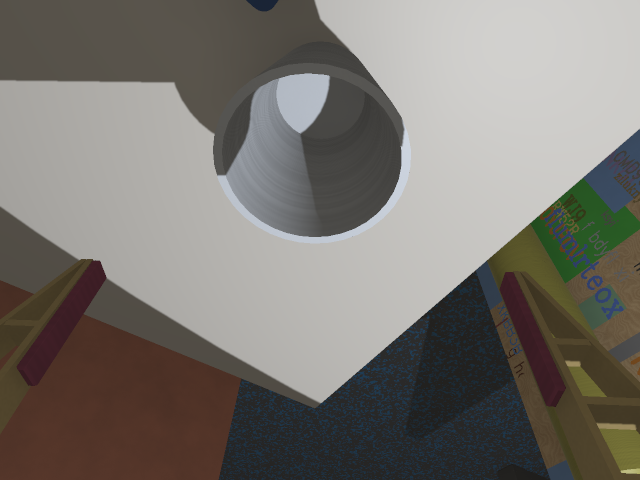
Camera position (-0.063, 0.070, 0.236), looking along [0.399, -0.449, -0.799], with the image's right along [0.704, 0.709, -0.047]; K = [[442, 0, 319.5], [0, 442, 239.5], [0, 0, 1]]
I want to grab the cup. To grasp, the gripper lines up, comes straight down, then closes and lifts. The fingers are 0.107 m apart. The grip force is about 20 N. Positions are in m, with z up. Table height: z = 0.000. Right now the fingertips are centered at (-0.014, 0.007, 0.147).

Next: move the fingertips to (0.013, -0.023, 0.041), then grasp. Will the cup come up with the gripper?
No.

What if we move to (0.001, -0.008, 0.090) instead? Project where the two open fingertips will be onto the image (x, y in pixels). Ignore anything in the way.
(180, 216) and (447, 222)

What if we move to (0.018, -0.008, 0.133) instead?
(182, 315) and (499, 326)

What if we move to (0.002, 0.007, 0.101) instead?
(196, 211) and (489, 218)

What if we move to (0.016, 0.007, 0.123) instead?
(211, 271) and (529, 281)

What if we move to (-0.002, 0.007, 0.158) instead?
(126, 321) and (539, 336)

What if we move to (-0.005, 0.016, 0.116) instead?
(181, 209) and (513, 217)

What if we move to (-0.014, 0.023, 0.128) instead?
(158, 199) and (532, 208)
